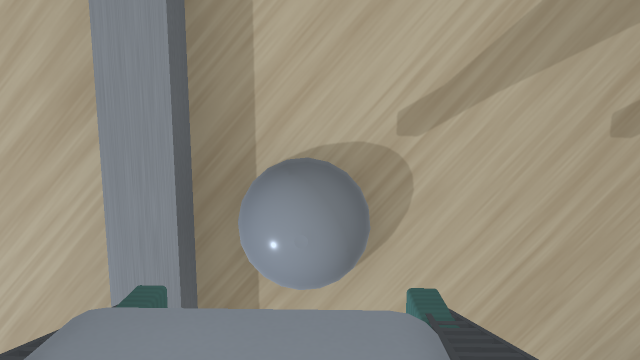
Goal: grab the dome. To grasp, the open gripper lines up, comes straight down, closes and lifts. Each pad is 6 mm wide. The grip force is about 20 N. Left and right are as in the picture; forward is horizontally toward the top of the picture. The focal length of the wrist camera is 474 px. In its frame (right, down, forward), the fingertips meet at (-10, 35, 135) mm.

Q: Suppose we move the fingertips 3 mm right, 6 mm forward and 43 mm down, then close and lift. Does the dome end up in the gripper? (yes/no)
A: no

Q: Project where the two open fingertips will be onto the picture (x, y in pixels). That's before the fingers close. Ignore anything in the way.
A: (211, 237) and (394, 239)

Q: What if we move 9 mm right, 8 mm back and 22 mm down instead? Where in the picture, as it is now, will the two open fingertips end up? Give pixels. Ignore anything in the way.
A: (217, 297) and (421, 299)
